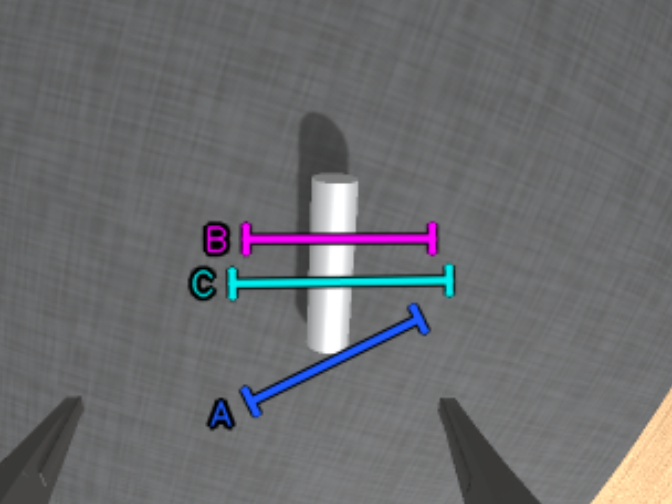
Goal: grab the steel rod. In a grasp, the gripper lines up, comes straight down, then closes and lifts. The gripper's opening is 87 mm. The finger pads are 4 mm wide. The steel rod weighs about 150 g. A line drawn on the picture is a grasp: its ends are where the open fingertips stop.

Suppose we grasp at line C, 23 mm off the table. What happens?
The fingers miss it, and close on air.
